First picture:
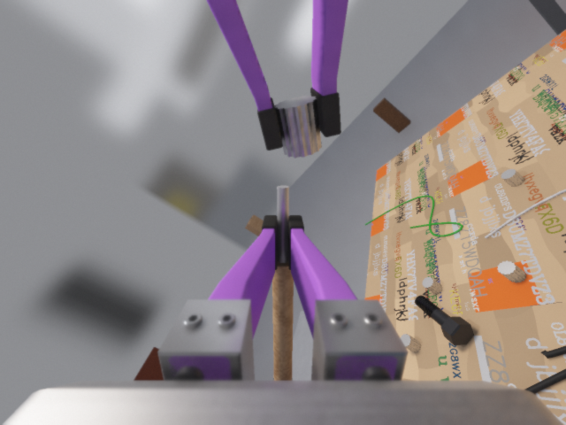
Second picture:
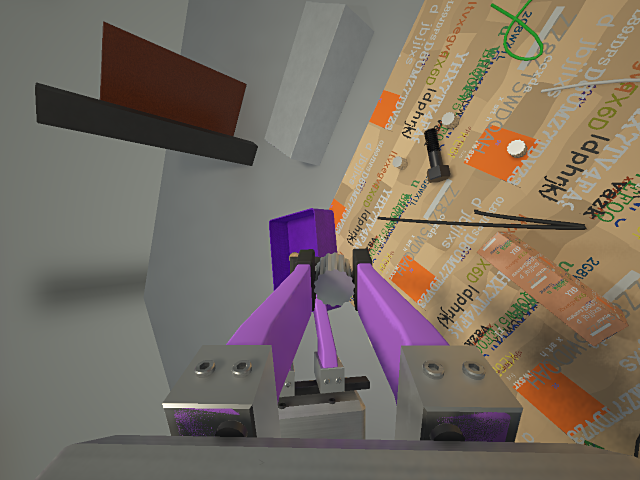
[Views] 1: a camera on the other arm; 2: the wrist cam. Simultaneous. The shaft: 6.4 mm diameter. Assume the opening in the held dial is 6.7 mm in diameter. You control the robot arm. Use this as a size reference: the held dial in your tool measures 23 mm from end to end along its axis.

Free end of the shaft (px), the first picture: [282, 186]
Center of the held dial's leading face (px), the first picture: [302, 149]
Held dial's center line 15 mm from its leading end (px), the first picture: [297, 119]
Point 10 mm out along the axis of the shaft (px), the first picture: [282, 167]
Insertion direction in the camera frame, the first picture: [0.00, 0.95, 0.31]
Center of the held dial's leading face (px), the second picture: [333, 269]
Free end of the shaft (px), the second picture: [311, 268]
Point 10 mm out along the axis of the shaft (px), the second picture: [313, 270]
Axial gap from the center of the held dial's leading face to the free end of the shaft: 19.4 mm
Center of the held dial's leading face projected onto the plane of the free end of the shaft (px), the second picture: [327, 266]
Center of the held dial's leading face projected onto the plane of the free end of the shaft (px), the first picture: [301, 186]
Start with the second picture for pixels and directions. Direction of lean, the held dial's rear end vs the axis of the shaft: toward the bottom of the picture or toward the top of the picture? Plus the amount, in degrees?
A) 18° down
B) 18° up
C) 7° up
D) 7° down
A
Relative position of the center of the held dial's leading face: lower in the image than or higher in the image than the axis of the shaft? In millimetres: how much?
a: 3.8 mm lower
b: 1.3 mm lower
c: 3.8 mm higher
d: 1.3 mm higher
d
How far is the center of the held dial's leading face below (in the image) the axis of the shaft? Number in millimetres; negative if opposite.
-1.3
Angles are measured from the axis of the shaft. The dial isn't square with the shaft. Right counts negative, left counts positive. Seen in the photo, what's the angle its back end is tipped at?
11°
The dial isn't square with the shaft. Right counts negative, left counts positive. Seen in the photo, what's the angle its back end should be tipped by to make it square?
-11°
